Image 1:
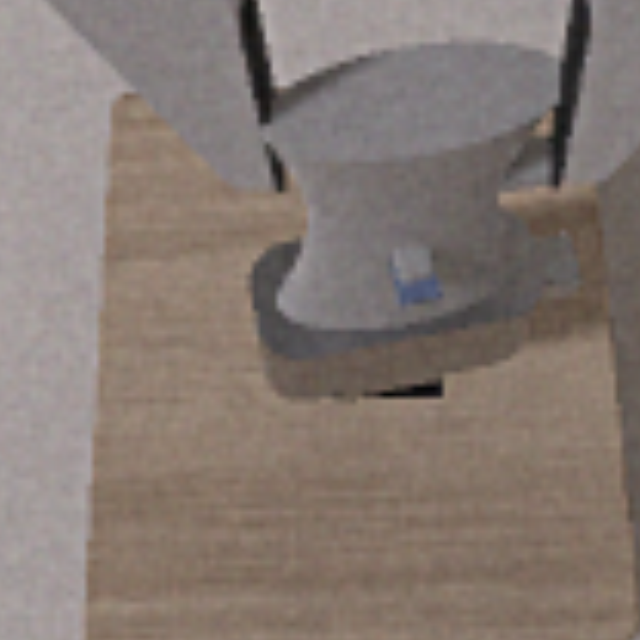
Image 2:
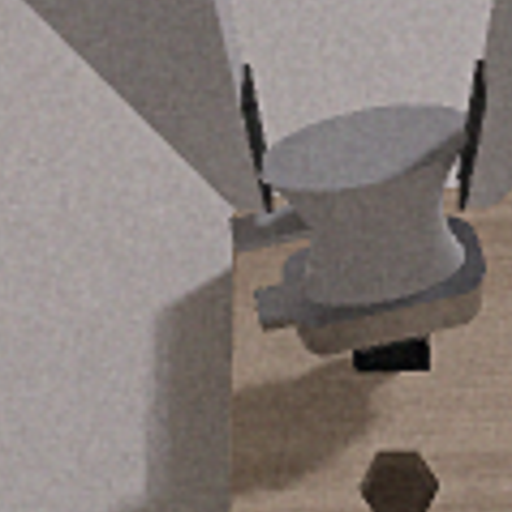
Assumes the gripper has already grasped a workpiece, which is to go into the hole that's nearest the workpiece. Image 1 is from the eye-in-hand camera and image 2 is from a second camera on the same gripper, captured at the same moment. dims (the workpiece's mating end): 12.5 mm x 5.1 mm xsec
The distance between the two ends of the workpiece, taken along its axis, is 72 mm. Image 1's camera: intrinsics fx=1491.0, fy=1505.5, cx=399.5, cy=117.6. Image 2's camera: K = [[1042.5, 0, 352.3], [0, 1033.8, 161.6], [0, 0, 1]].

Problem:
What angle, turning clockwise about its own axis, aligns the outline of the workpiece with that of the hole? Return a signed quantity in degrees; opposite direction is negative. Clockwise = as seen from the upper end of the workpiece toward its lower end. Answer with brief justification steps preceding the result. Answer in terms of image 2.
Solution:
Across its lower end, its midline runs from (358, 340) to (425, 325)
Matched to the hole, that would run from (357, 335) to (425, 331)
So it's rolled about 10° counterclockwise
Final answer: 10
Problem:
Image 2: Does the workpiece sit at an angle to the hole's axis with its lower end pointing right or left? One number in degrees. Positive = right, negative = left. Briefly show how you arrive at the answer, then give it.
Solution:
Lower end at (391, 333)
50 mm back along its center line: (375, 222)
If it were straight, that would be at (388, 221)
The difference has a component of 13.1 px left
At about 7.66 px/mm, that's 13.1 / 7.66 = 1.7 mm
Its upper end leans asin(1.7 / 50) = 2° that way, so its lower end points right
Final answer: 2
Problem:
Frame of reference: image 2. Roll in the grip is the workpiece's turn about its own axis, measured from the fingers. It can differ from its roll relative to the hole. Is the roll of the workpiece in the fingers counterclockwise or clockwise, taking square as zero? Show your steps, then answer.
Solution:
Across its lower end, its midline runs from (358, 340) to (425, 325)
Square in the fingers, that would run from (357, 334) to (425, 332)
So it's rolled about 11° counterclockwise
Final answer: counterclockwise
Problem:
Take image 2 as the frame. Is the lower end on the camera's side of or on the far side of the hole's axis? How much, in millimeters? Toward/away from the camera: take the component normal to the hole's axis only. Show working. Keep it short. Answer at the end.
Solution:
Image 2: lower end at (391, 333), hole at (391, 355)
Image 1: lower end at (387, 371), hole at (388, 373)
Let g be the gap along the axis, d the offset away from image 2's camera, and s the offset to the right in image 2
s ≈ 0.1 mm
In image 2 it looks 3.9 mm out along the axis: 0.27 g + 0.96 d = 3.9
In image 1 it looks 0.3 mm out along the axis: 0.29 g - 0.96 d + 0.01 s = 0.3
Solving: g = 7.5 mm, d = 2.0 mm
Final answer: far side, 2.0 mm
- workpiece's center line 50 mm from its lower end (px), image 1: (404, 209)
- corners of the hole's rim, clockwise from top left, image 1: (336, 354), (438, 350), (440, 393), (337, 397)
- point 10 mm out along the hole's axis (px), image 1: (388, 349)
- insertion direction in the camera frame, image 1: [0.00, 0.44, 0.90]
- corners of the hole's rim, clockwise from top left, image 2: (354, 342), (426, 339), (429, 369), (356, 372)
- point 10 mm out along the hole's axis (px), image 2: (391, 339)
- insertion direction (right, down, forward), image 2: [0.04, 0.44, 0.90]
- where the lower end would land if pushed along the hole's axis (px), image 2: (391, 345)
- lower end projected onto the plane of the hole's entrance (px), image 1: (387, 388)
